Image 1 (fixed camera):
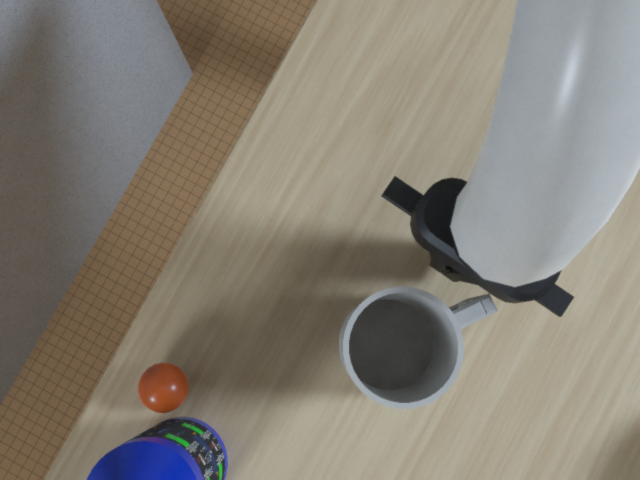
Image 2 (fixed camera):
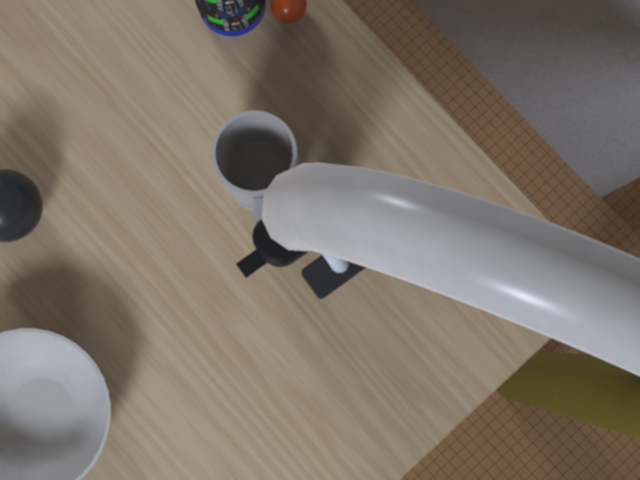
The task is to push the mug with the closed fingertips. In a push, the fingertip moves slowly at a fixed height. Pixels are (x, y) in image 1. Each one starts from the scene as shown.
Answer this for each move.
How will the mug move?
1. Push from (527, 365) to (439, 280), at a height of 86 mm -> It slides, and turns counterclockwise by about 45° (seen from above).
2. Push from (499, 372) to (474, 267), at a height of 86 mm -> It slides, and turns counterclockwise by about 35° (seen from above).
